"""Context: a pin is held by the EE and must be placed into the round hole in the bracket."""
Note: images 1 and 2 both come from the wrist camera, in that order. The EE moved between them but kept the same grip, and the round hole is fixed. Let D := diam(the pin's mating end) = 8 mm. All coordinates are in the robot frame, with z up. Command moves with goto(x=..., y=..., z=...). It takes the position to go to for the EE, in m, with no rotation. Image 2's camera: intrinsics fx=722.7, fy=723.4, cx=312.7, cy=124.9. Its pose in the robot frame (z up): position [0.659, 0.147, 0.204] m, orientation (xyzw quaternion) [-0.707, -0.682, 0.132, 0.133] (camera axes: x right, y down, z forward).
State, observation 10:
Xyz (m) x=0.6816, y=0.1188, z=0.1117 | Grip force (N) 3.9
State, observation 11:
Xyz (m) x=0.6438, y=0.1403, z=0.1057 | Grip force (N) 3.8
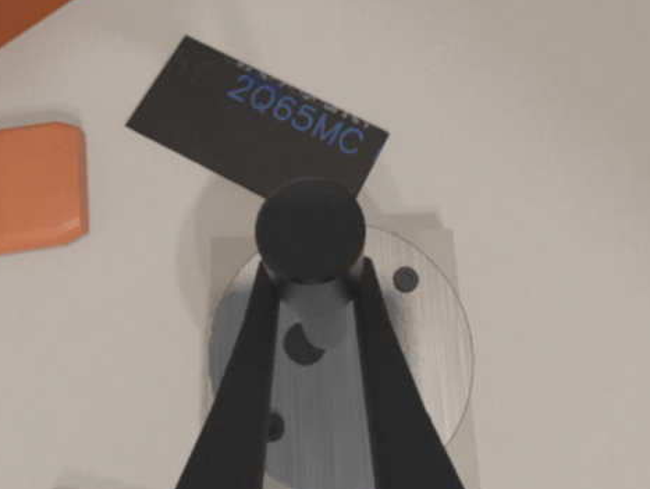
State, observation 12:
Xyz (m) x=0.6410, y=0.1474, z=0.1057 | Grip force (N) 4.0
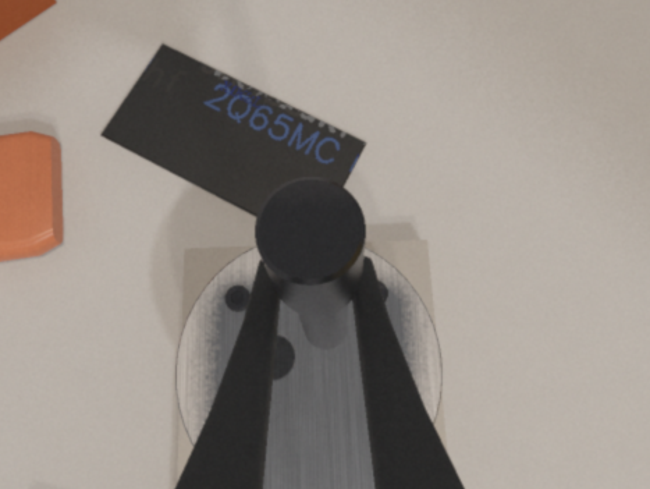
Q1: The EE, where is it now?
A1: x=0.6410, y=0.1474, z=0.1057

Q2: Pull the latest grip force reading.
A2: 4.0 N
